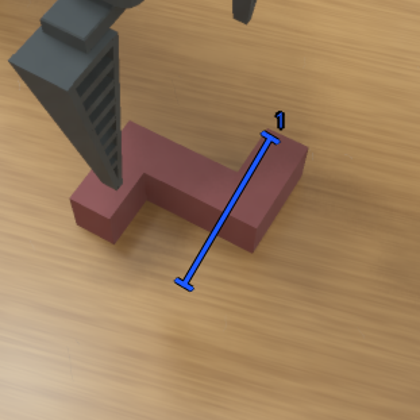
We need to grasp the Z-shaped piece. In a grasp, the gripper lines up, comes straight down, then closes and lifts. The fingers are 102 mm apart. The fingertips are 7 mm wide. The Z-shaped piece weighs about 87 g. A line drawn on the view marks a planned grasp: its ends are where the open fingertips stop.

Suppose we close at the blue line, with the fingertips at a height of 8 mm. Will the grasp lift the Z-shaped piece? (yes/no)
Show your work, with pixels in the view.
Open fingertips: (184, 284) and (270, 137)
Way in: clear.
The fingers overlap it by 17 mm from their tips.
Width at the pads: 57 mm
Once gripped, the pads press on it about 5° from head-on.
Weight: about 87 g
Center of mass: (190, 186), 29 mm horizontally from the middle of where it's gripped
The pads can hold that.
Answer: yes
